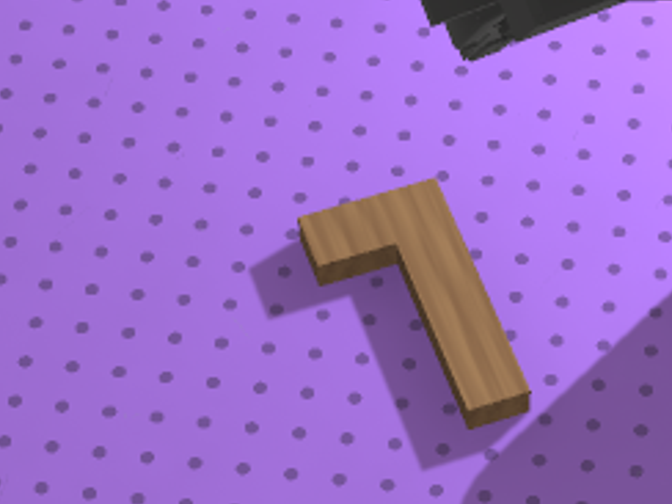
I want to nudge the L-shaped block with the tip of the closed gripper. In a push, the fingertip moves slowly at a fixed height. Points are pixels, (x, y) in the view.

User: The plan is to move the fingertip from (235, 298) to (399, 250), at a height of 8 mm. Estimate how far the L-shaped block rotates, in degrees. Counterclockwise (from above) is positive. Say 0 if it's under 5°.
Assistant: -26
